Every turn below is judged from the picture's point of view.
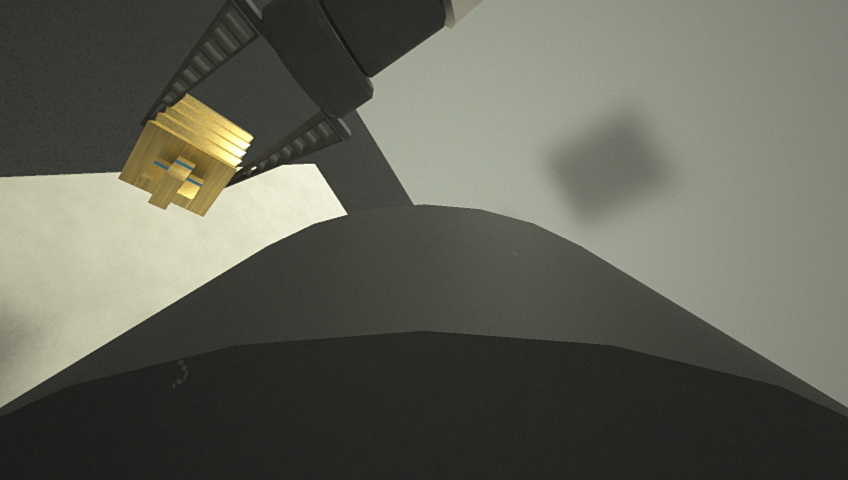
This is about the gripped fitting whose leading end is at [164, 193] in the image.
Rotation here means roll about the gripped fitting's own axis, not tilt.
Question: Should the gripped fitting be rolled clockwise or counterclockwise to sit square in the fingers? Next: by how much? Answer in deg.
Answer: Clockwise, 15.1 deg
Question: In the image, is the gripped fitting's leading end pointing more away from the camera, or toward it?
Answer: Toward
